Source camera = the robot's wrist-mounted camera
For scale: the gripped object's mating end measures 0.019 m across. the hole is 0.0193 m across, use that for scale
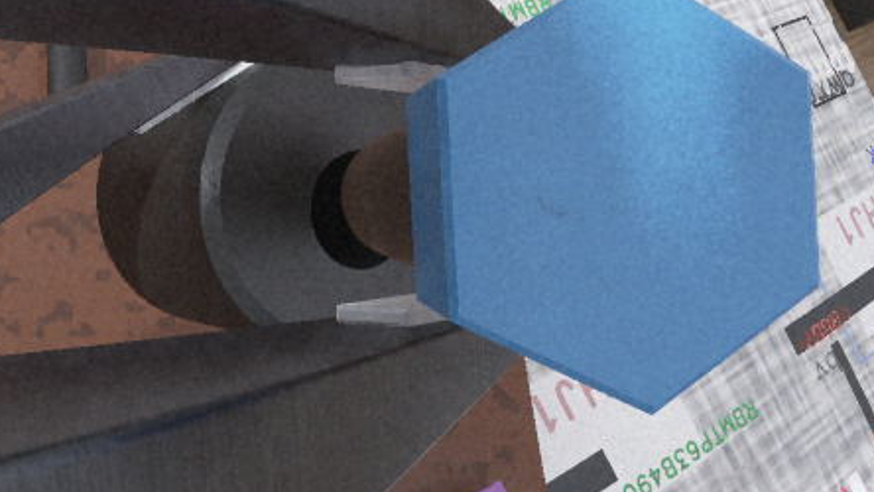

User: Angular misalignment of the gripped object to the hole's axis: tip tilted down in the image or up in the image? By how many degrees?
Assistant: 0.1° up
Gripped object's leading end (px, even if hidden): x=401, y=195
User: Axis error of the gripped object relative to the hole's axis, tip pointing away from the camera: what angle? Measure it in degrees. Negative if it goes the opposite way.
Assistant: +27.7
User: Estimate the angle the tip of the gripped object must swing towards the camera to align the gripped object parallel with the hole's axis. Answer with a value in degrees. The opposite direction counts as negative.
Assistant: +27.7
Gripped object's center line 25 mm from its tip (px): x=426, y=194
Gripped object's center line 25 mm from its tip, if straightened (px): x=507, y=195
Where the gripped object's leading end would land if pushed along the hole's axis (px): x=365, y=195
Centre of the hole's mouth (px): x=361, y=209
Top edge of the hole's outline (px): x=362, y=149
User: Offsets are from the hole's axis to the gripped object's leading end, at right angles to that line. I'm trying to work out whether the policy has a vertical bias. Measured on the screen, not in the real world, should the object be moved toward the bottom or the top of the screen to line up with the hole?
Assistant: Bottom
